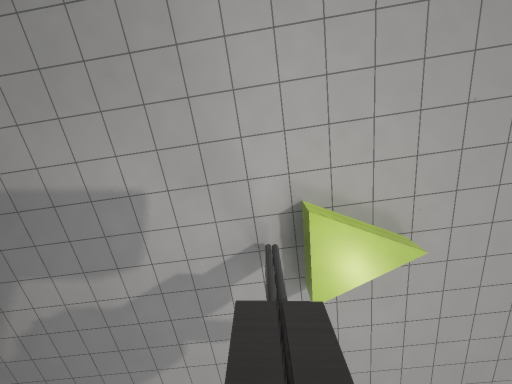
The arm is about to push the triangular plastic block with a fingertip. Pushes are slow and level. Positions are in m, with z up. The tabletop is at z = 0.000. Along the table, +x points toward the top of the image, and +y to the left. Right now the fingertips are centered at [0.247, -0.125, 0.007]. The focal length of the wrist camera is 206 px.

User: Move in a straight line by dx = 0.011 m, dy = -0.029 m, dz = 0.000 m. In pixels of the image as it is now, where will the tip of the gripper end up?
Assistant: [329, 237]

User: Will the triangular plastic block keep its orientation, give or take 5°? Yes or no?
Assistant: No

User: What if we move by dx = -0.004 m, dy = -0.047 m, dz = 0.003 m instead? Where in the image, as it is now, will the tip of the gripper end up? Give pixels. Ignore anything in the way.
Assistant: [362, 266]
